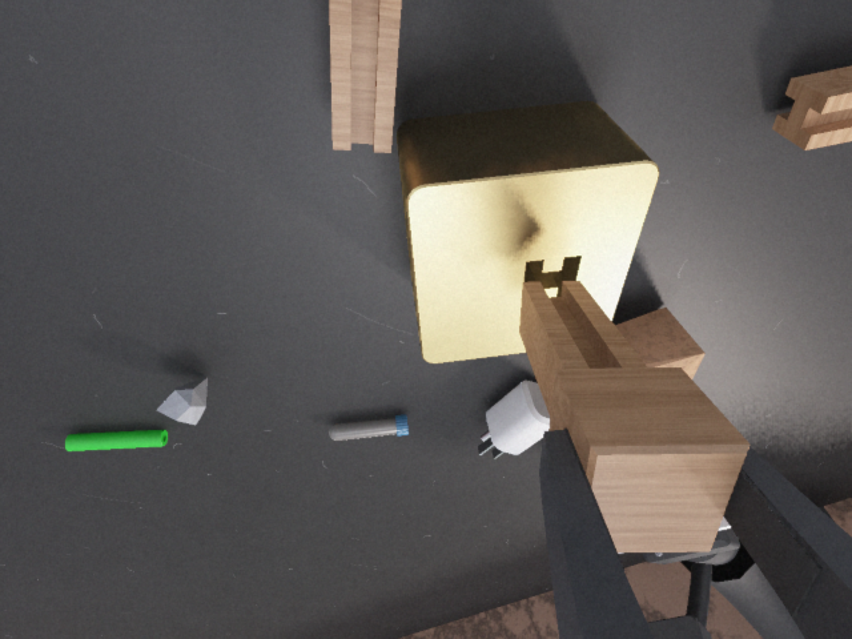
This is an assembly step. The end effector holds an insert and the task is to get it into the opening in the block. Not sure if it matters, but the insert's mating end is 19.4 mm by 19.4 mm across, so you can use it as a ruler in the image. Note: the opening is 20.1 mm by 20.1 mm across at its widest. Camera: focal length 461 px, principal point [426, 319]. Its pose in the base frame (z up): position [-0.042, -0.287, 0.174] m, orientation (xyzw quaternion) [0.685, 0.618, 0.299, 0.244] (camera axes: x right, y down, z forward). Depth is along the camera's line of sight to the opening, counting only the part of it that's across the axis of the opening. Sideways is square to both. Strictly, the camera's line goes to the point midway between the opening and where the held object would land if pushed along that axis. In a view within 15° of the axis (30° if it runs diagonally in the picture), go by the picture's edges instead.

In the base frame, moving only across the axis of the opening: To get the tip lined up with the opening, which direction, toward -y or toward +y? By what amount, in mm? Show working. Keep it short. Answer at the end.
Move to the right ≈ 4.3 mm, along [-0.41, 0.91, 0.00]
Move further from the camera ≈ 0.8 mm, along [0.91, 0.41, 0.00]
y: 4.3 × 0.91 + 0.8 × 0.41 = 4.2 mm
Answer: 4.2 mm +y
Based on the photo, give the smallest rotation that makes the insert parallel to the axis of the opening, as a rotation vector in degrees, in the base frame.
[-5, 19, 0]
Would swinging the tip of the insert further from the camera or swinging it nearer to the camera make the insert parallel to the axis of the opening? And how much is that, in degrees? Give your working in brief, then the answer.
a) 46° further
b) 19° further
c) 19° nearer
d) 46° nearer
If it were straight, the insert would be seen about 48° from end-on
It's seen about 29° from end-on
Its rear end leans 48 - 29 = 19° nearer to the camera, so its tip points further from the camera
Answer: c
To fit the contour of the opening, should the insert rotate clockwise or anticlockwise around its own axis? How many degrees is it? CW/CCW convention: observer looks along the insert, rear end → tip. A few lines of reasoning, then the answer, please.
Across its tip, its midline runs from [520, 307] to [576, 306]
Matched to the opening, that would run from [520, 309] to [576, 305]
So it's rolled about 3° clockwise
Answer: 3° anticlockwise
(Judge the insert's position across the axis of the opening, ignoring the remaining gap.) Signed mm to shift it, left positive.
-4.3 mm
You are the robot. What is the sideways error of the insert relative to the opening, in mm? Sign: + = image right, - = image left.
-4.3 mm
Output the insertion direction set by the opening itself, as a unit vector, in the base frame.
[0.00, 0.00, -1.00]
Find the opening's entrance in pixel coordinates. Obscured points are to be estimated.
[550, 280]
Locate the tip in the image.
[548, 307]
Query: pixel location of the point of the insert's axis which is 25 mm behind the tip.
[567, 342]
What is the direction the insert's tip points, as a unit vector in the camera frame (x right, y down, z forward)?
[0.01, -0.45, 0.89]
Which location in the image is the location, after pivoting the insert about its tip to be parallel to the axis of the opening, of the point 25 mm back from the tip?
[572, 362]
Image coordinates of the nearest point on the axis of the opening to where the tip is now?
[561, 303]
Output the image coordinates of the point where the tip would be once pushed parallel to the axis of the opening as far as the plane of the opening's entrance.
[538, 283]
